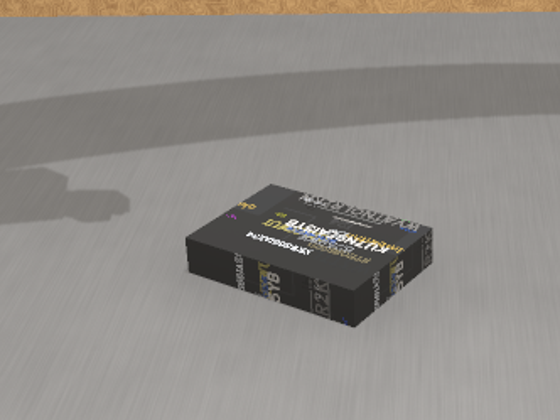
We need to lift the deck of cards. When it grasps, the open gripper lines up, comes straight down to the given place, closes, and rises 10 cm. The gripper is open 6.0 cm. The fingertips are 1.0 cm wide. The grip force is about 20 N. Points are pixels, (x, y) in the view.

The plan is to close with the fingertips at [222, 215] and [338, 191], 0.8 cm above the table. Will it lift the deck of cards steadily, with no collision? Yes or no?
No
